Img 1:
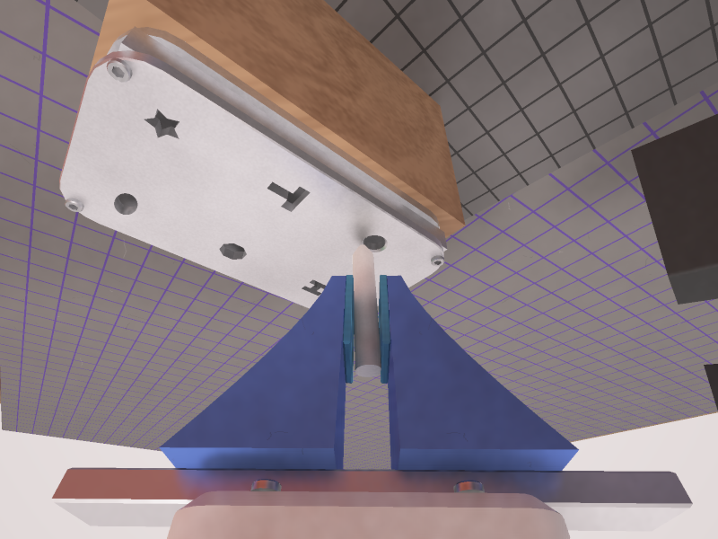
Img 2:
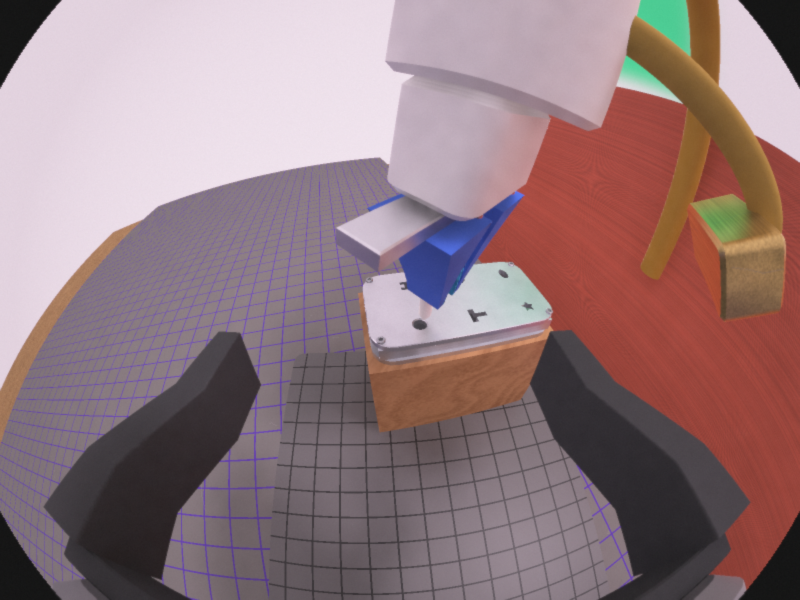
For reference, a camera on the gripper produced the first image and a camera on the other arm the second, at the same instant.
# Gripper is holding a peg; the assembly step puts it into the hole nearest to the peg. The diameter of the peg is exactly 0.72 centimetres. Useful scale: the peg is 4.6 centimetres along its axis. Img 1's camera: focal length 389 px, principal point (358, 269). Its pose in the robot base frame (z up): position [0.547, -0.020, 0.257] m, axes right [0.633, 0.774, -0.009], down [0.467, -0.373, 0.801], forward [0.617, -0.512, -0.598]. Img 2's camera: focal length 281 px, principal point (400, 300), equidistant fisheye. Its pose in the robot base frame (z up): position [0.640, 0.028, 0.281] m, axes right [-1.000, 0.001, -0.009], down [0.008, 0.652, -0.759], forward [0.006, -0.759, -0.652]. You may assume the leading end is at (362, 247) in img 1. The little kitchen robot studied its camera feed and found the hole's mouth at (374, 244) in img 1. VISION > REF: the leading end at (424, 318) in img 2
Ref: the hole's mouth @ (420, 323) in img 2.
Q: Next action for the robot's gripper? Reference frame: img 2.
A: Tilt the peg's tail end 3° left and 5° away from the camera, pivoting on its leading end. Move the peg 2 mm left and 4 mm towards the camera. Then guide it straight in.
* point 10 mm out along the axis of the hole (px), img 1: (374, 267)
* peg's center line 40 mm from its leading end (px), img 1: (367, 350)
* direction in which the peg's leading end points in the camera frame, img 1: [-0.03, -0.75, 0.67]
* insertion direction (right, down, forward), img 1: [0.01, -0.80, 0.60]
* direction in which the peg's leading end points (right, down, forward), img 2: [-0.03, 0.70, 0.71]
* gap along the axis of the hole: 1 mm
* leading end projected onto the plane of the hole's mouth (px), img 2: (424, 319)
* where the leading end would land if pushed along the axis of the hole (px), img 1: (362, 244)

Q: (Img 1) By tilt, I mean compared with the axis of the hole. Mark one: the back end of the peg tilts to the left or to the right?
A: right

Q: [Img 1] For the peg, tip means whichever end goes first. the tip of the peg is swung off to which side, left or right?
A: left
